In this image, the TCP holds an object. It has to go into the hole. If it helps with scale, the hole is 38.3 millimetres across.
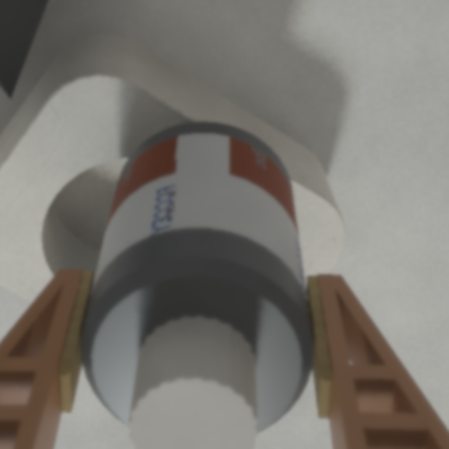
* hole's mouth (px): (132, 237)
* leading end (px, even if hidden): (204, 195)
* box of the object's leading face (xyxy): [126, 125, 283, 261]
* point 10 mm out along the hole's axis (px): (132, 267)
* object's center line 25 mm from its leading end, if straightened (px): (216, 275)
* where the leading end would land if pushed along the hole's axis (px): (202, 180)

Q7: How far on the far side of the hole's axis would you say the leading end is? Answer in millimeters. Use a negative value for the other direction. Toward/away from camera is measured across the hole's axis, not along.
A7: -12.1

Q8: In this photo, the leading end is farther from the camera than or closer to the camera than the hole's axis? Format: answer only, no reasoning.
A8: closer

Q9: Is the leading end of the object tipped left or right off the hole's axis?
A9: right

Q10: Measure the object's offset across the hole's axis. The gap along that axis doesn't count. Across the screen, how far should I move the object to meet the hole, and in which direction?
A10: 15.6 mm to the left

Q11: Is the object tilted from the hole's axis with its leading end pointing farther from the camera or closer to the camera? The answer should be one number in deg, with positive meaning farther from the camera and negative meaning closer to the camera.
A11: 0
